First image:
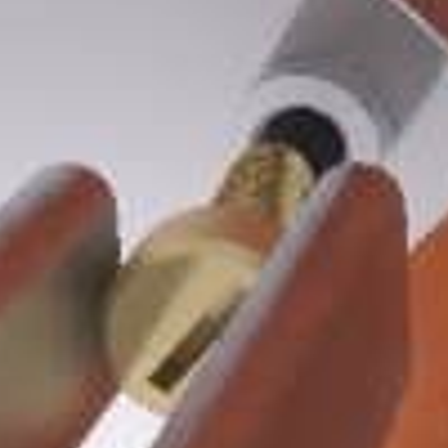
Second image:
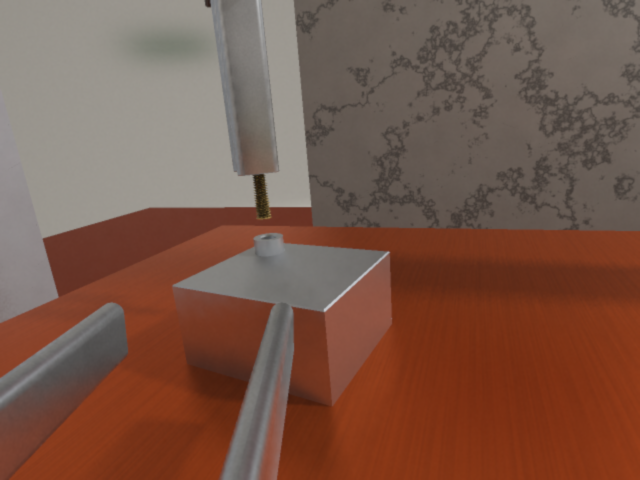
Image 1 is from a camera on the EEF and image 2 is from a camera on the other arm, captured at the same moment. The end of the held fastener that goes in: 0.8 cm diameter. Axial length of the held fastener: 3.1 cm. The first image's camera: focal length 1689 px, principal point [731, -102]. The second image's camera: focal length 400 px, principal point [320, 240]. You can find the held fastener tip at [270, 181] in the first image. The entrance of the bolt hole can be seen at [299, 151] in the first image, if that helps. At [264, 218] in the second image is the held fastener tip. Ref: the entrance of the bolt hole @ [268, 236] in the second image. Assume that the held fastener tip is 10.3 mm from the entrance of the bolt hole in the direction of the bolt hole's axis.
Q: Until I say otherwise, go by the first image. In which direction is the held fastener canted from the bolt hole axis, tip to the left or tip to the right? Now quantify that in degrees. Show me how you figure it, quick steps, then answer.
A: Tip at [270, 181]
30 mm back along its center line: [202, 333]
If it were straight, that would be at [163, 332]
The difference has a component of 38.1 px to the right
At about 13.37 px/mm, that's 38.1 / 13.37 = 2.8 mm
Its rear end leans asin(2.8 / 30) = 5° that way, so its tip points to the left
=> 5° left
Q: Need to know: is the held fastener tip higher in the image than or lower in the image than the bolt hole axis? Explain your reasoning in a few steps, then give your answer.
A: Tip at [270, 181], bolt hole at [299, 151]
Gap along the axis ≈ 10.3 mm
Pushed straight in, it lands at [298, 142]
Its miss has a component of 9.4 px toward the top of the picture
Scale that way ≈ 9.66 px/mm
Offset = 9.4 / 9.66 = 1.0 mm
=> Higher
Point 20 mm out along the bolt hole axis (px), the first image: [242, 234]
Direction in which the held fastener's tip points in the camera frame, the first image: [-0.09, -0.21, 0.97]
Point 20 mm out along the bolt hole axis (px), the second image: [263, 199]
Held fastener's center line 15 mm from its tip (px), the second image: [260, 189]
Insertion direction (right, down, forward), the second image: [0.08, 0.96, 0.27]
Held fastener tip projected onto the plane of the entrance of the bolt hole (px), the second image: [266, 237]
